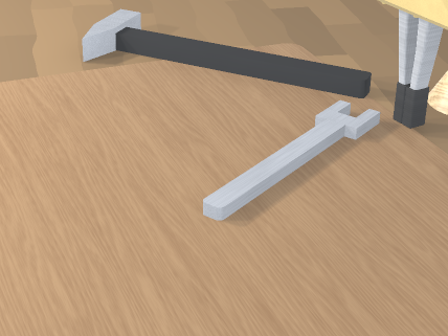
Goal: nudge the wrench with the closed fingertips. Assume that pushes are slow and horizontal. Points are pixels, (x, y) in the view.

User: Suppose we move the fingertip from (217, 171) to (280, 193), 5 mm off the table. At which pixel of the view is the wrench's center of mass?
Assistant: (299, 151)

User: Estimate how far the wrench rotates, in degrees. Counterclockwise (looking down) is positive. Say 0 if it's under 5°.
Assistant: 21
